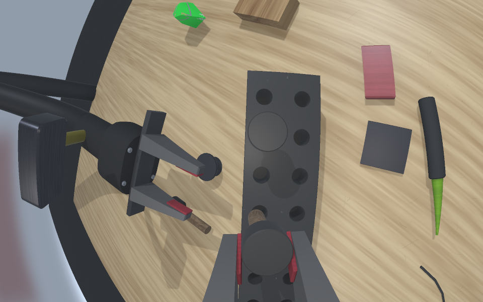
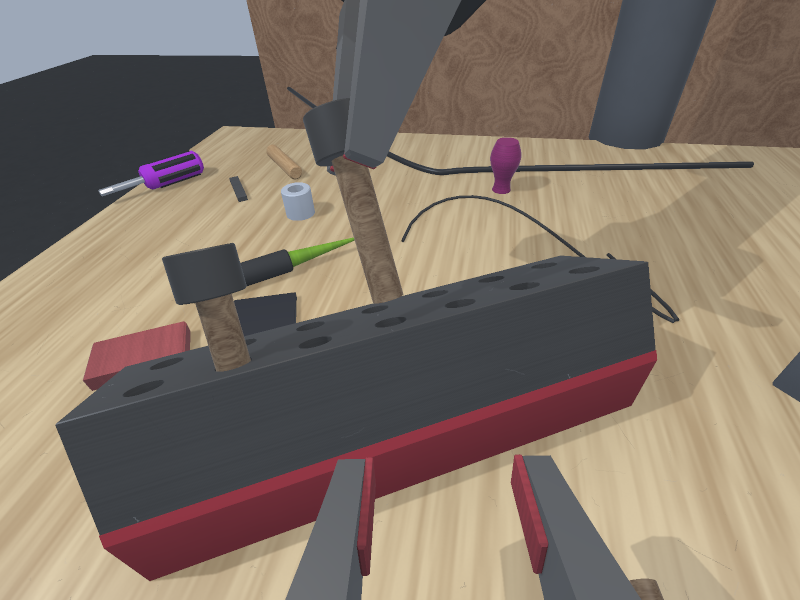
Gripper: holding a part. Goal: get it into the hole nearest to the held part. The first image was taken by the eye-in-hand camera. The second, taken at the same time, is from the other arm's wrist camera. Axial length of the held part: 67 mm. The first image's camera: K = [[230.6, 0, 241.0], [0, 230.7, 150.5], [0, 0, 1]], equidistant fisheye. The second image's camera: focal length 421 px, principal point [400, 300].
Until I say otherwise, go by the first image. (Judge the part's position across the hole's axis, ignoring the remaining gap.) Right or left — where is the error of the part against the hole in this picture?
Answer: Left
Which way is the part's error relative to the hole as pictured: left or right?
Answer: Left
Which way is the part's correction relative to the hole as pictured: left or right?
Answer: Right
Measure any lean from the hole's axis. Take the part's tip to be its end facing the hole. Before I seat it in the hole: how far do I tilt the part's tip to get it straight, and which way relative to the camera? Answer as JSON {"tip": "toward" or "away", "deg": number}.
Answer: {"tip": "toward", "deg": 2.9}
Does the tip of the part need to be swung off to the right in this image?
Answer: Yes.
